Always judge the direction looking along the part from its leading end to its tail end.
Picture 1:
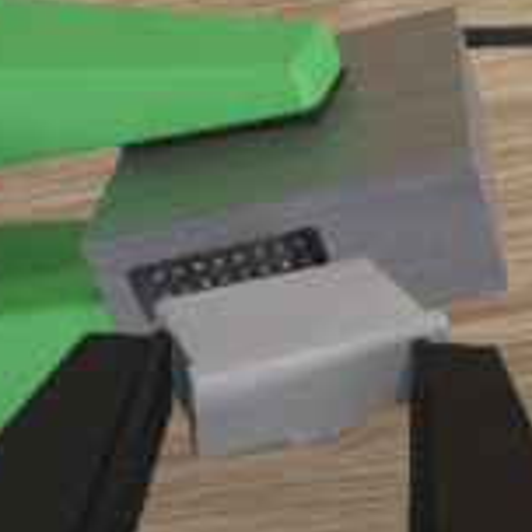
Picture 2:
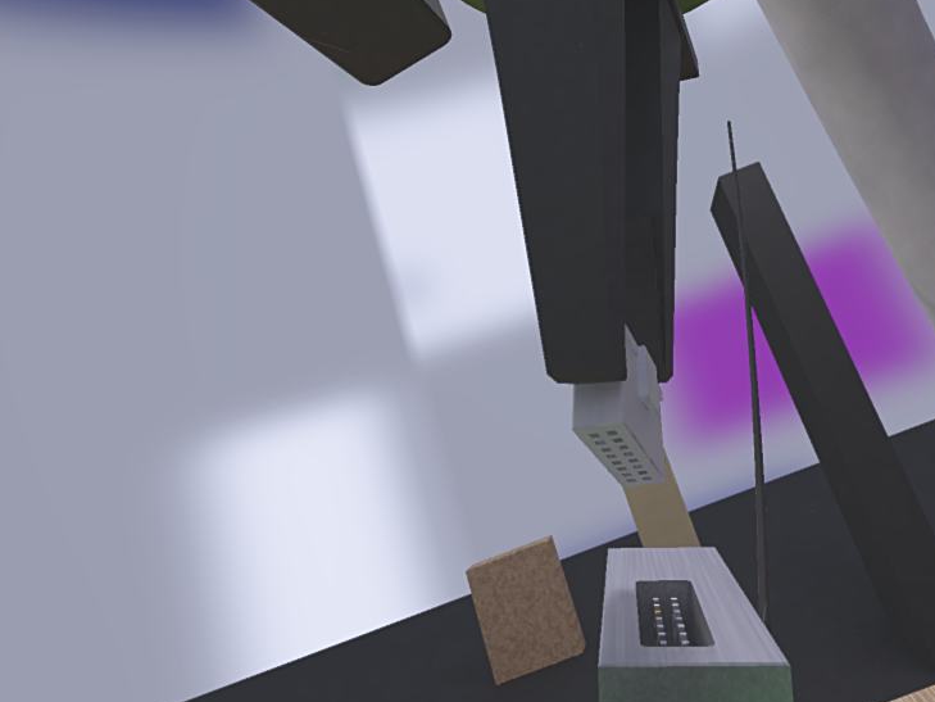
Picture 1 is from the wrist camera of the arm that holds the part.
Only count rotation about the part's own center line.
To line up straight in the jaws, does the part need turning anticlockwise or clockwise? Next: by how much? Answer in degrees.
Anticlockwise, 2 deg
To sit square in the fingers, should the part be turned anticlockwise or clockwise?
Anticlockwise
